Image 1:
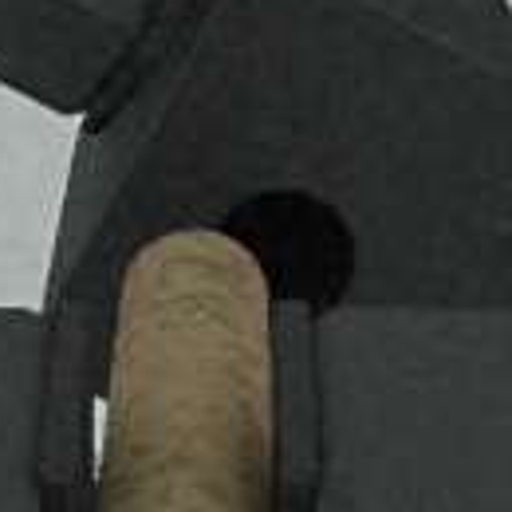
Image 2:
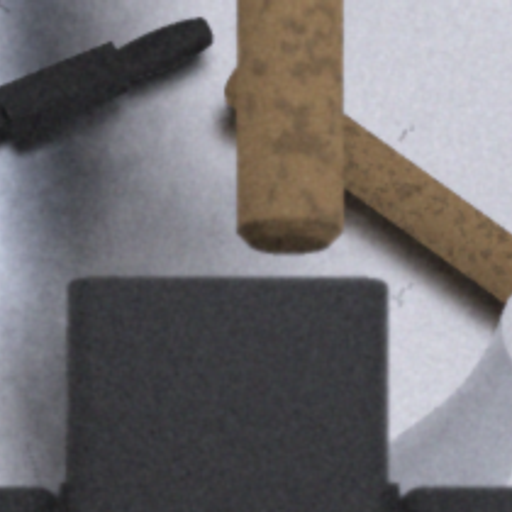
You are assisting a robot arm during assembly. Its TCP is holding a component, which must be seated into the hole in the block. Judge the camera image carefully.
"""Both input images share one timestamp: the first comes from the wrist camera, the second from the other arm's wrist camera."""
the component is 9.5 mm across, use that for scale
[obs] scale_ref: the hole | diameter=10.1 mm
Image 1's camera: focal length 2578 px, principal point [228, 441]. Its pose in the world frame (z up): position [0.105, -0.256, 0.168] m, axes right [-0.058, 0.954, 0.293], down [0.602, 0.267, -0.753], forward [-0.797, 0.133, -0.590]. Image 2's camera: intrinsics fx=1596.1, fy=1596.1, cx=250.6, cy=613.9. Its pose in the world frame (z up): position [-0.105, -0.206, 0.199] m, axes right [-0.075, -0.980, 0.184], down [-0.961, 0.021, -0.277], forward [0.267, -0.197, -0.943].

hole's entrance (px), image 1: [282, 261]
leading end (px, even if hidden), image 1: [195, 293]
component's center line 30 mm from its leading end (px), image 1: [185, 468]
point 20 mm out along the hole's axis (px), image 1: [288, 361]
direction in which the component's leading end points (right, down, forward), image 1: [0.00, -0.38, 0.93]
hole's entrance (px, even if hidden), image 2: [229, 323]
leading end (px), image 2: [289, 245]
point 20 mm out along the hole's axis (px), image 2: [229, 94]
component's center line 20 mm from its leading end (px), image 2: [290, 21]
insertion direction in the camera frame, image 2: [0.00, 1.00, -0.01]
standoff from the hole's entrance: 0.75 cm
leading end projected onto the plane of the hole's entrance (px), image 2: [289, 329]
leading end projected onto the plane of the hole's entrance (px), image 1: [196, 258]
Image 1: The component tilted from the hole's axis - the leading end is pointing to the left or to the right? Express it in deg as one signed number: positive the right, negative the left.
0.3
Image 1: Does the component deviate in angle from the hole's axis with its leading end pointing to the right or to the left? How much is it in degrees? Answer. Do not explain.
right, 0.3 degrees
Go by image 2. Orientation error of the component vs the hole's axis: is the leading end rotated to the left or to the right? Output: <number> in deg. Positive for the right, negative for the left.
-0.2
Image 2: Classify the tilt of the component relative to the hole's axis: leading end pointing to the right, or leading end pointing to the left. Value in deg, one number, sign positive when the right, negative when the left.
-0.2
